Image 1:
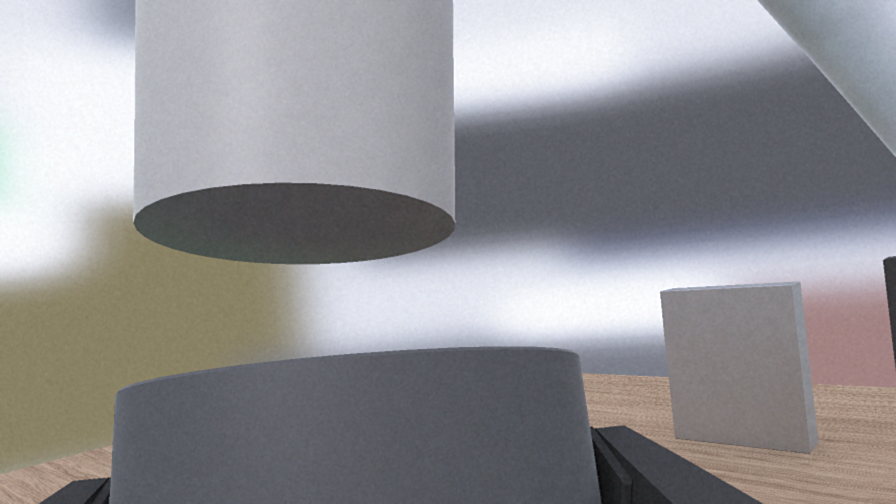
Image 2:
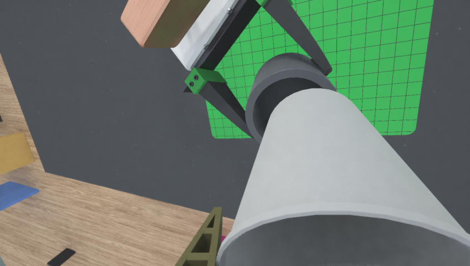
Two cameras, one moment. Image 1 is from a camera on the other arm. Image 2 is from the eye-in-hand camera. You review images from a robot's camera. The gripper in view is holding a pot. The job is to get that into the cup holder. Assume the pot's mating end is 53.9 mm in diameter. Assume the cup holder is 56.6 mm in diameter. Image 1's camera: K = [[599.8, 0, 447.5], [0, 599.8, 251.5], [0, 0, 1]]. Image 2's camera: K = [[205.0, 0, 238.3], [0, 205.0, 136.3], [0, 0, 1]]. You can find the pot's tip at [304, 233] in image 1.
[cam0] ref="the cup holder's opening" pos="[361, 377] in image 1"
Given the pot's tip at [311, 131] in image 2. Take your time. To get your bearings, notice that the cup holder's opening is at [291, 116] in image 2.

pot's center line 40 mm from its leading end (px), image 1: [304, 32]
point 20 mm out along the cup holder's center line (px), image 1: [354, 255]
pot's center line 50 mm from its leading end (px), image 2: [321, 190]
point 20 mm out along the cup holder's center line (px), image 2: [292, 129]
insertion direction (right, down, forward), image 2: [0.16, -0.51, 0.84]
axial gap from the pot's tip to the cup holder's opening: 26.5 mm
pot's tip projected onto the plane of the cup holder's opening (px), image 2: [306, 113]
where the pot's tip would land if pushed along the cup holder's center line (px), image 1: [308, 384]

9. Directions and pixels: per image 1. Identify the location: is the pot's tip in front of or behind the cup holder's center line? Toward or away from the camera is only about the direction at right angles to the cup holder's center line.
behind

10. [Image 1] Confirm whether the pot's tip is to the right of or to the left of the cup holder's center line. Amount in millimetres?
left, 8.4 mm

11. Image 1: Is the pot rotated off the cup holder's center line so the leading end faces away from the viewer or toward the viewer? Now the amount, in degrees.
away, 3 degrees

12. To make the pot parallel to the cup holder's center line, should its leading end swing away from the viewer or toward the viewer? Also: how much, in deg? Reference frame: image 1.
toward, 3 degrees

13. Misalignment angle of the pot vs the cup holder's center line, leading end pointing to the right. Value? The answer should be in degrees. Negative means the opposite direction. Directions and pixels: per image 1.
-2

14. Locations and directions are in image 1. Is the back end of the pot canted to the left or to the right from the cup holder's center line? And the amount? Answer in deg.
right, 2 degrees

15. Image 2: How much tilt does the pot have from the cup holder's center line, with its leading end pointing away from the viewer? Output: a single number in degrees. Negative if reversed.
2

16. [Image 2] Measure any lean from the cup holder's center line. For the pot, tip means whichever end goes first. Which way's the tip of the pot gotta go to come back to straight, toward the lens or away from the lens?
Toward

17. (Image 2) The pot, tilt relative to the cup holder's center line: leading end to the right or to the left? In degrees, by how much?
right, 3 degrees
